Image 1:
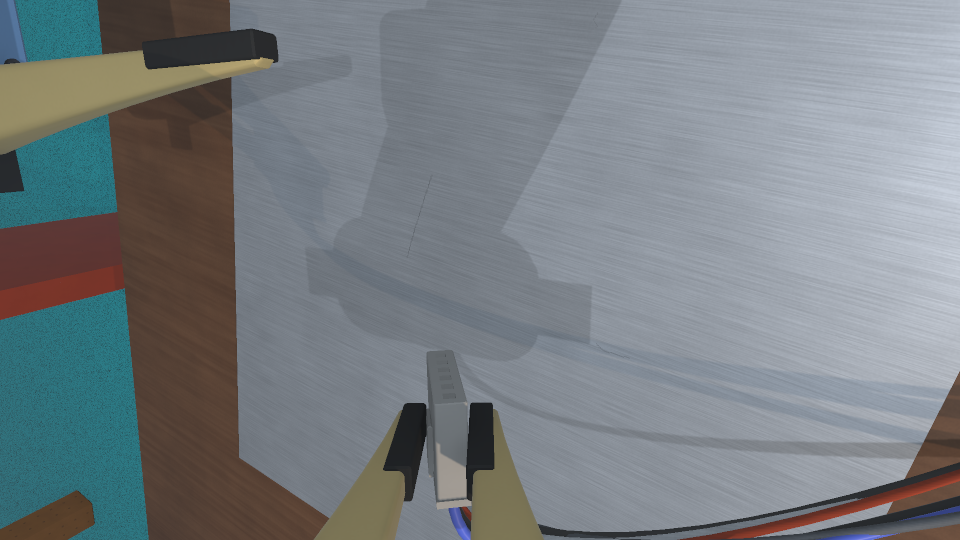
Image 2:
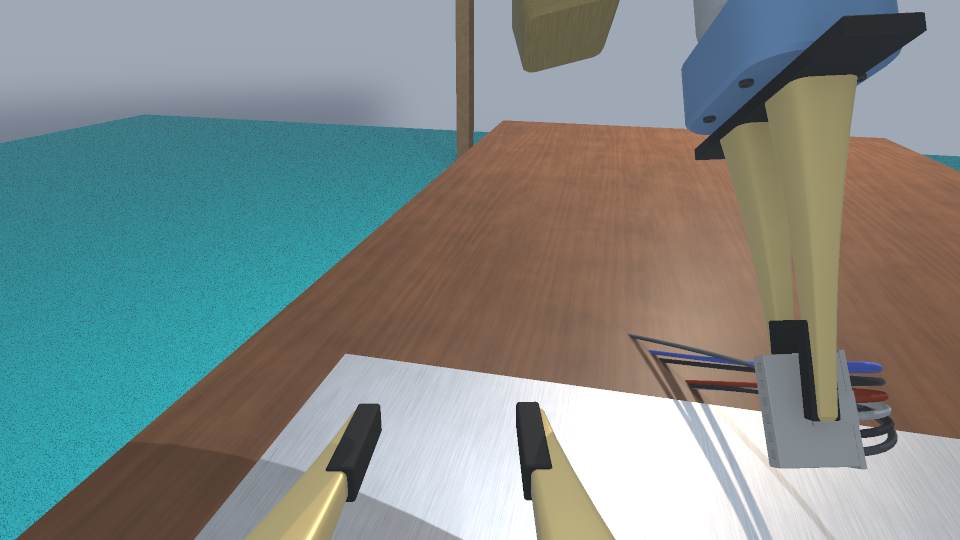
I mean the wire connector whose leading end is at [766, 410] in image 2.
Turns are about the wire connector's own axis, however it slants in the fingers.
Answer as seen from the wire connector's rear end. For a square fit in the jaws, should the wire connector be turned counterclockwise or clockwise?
counterclockwise
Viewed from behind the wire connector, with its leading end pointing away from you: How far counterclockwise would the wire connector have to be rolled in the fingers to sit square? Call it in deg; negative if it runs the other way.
9
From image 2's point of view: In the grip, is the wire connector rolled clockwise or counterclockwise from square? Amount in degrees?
counterclockwise, 9°
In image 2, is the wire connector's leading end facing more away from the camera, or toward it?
toward
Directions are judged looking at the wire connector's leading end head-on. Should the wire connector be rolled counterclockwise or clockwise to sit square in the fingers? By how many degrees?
clockwise, 9°
